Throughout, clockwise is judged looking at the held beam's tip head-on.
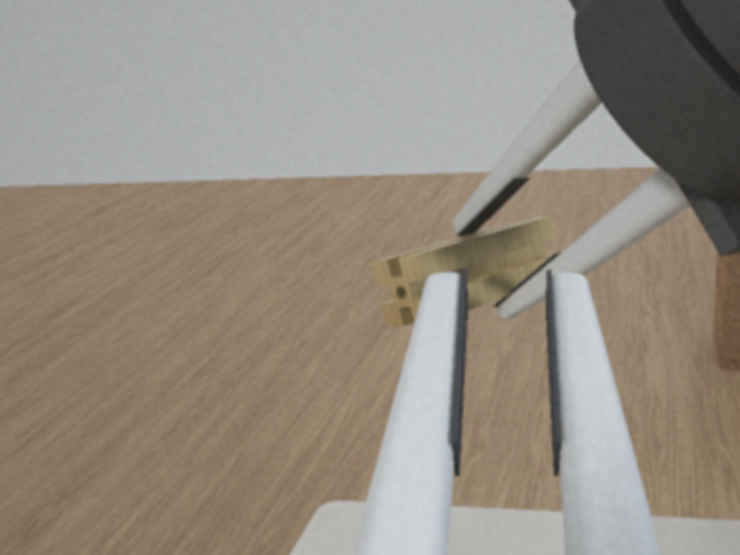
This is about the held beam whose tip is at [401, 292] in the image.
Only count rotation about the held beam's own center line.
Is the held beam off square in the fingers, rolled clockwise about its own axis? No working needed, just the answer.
yes
